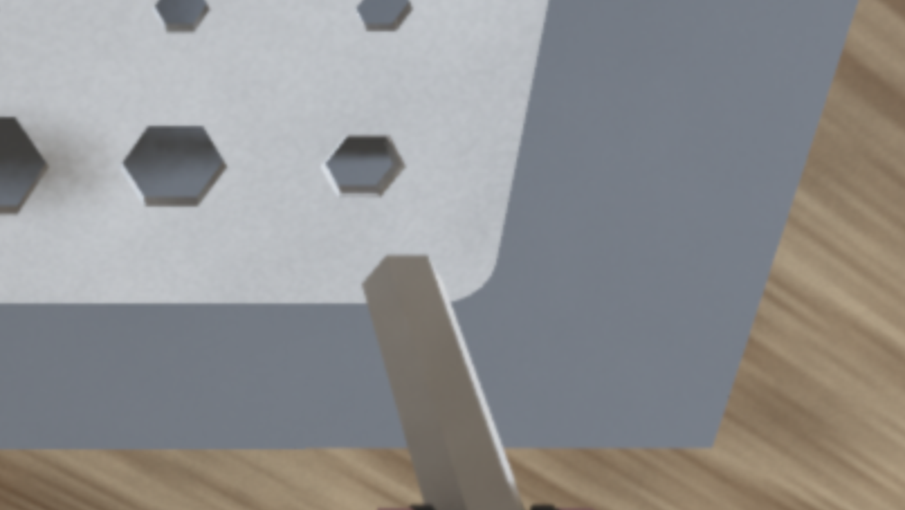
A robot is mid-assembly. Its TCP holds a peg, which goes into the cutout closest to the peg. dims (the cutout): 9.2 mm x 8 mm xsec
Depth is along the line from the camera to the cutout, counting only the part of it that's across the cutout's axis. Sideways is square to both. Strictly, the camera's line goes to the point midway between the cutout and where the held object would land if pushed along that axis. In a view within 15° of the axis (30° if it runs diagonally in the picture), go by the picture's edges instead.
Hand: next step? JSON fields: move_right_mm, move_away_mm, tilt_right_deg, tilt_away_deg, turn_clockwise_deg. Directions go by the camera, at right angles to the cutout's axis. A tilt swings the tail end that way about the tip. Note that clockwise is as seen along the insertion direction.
{"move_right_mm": -0.1, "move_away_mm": 0.2, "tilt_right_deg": 0, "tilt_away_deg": 0, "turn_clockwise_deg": 0}
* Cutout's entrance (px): [363, 166]
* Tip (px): [402, 283]
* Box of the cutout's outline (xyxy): [326, 137, 400, 195]
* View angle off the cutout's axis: 33 degrees
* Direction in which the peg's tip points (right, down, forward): [0.00, -0.56, 0.83]
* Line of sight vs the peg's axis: 38 degrees
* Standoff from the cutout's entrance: 24 mm
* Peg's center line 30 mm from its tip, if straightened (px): [467, 482]
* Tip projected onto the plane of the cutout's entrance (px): [363, 165]
